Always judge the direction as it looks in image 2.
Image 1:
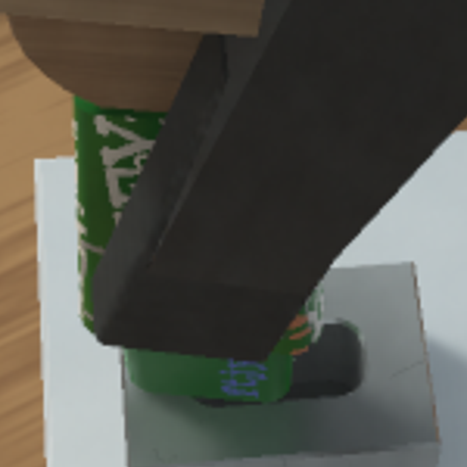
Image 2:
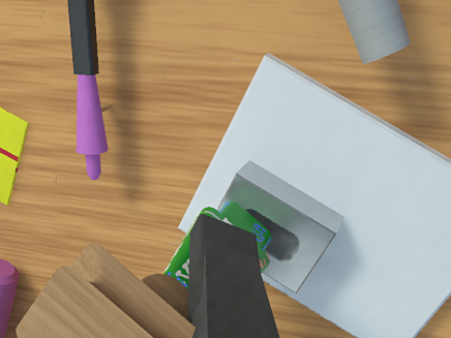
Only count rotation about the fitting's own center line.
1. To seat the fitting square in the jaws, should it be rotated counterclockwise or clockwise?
Counterclockwise
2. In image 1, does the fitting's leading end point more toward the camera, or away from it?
Away
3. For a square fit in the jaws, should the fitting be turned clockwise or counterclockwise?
Counterclockwise
